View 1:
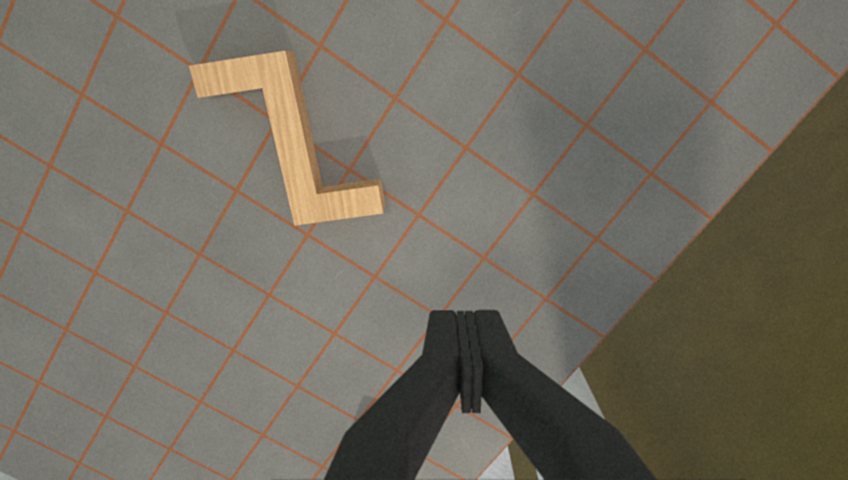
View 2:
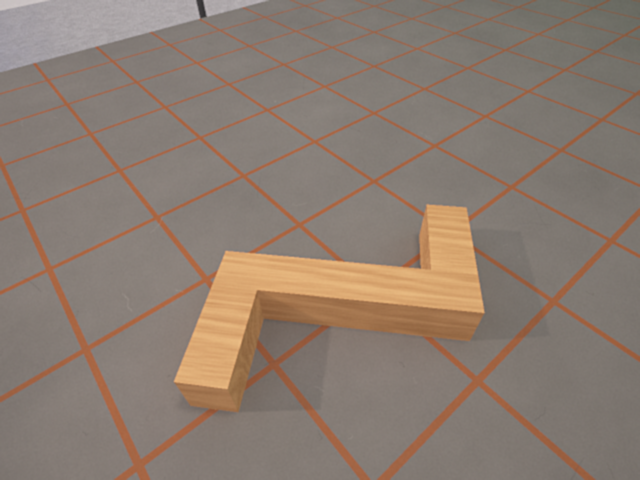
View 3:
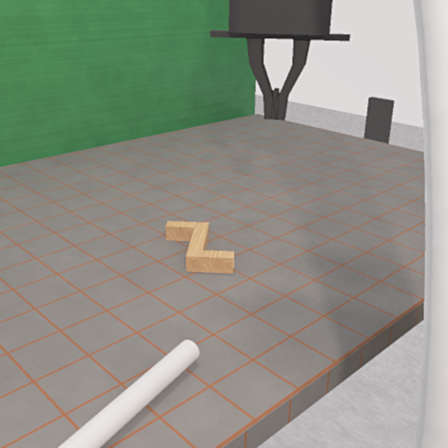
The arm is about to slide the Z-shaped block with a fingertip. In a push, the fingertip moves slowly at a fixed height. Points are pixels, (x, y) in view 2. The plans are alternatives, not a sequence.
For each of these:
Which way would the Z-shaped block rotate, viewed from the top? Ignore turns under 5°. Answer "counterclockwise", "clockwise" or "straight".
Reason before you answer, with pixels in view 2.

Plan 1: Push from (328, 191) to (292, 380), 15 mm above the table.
Center of mass: (344, 295)
Looking along the push, its line passes 13 mm right of the center of mass.
Pushing on the right turns it counterclockwise.
Answer: counterclockwise

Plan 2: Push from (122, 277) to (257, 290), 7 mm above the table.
Center of mass: (344, 295)
The line of the push goes through the center of mass.
That leaves almost no lever to turn it.
Answer: straight
